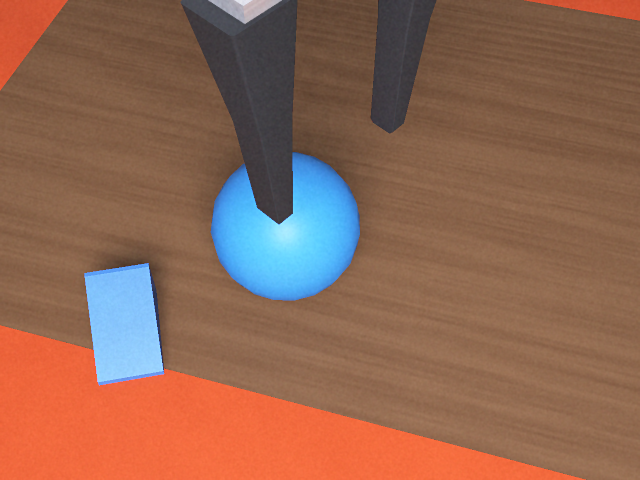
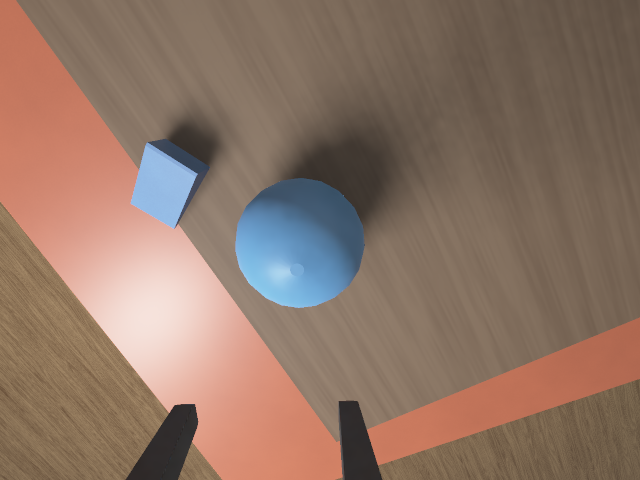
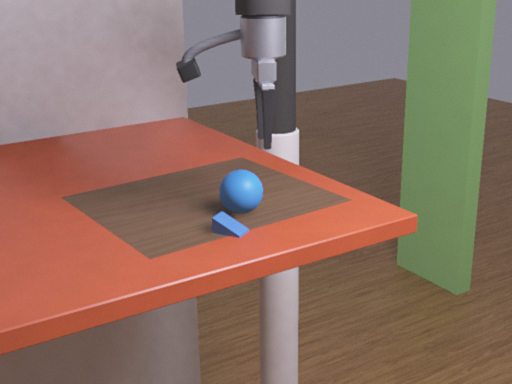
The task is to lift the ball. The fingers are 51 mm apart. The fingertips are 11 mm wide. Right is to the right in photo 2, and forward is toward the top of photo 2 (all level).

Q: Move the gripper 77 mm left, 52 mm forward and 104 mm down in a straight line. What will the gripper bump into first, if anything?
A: The ball
